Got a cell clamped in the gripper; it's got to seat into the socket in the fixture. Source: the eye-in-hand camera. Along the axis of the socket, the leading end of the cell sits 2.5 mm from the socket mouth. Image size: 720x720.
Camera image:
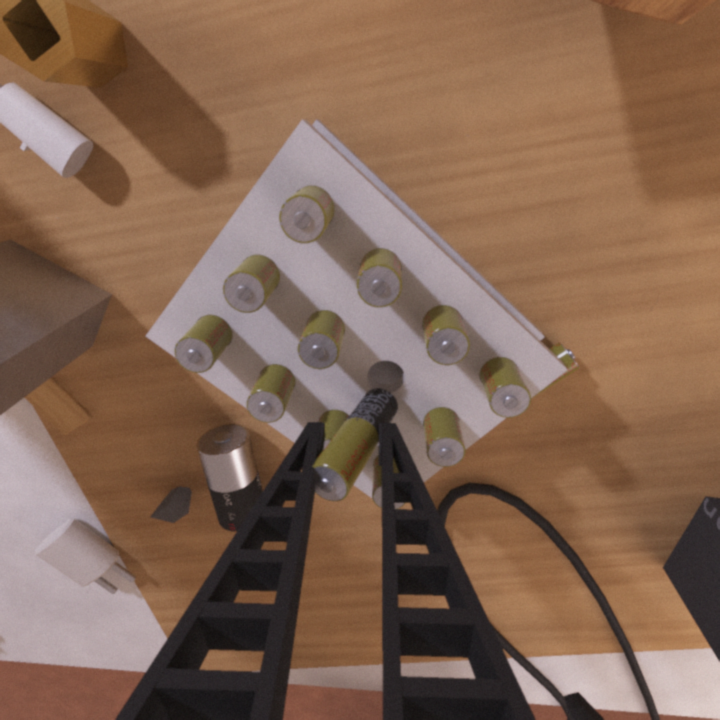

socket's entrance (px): (385, 377)
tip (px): (381, 403)
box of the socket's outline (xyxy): [367, 360, 404, 393]
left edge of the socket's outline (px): (367, 376)
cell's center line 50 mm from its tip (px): (327, 483)
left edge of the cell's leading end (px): (364, 399)
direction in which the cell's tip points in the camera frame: [0.37, -0.42, 0.83]
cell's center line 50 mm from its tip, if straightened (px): (377, 491)
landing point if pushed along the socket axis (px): (381, 400)
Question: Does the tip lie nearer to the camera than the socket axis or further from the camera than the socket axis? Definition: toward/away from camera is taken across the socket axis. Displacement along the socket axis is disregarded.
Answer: further
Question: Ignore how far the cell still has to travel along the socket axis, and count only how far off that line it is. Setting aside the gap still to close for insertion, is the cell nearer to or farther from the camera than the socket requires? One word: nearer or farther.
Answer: farther
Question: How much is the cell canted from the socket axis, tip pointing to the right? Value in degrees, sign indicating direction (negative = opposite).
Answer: 18
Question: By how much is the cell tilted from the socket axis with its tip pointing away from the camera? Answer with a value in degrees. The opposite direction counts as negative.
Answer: 0
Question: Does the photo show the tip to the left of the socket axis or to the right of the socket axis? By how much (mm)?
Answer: left, 1 mm
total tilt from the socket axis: 18°
